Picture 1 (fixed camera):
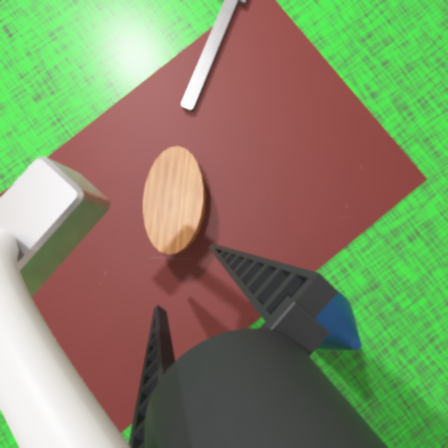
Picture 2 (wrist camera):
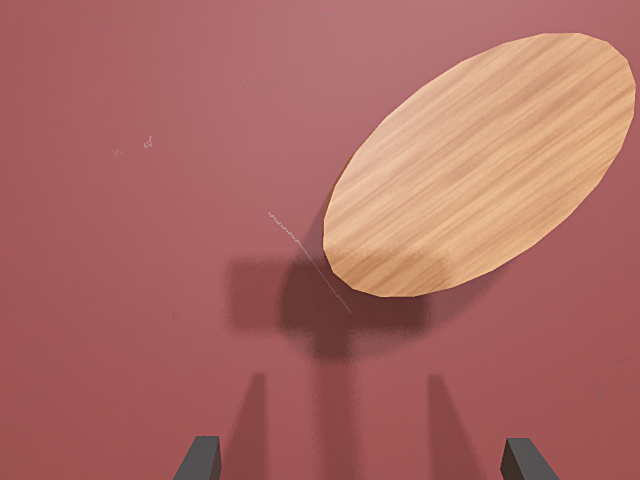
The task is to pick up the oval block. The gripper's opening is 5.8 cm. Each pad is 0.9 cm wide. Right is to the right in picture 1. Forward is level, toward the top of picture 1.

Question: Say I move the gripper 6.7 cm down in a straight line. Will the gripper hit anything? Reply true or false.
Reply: false
